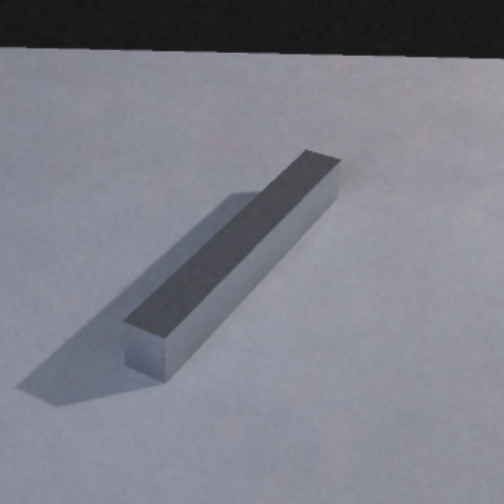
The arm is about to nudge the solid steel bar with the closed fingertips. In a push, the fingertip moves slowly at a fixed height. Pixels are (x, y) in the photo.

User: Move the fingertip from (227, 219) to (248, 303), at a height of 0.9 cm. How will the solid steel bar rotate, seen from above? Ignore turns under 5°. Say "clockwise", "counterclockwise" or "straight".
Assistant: counterclockwise
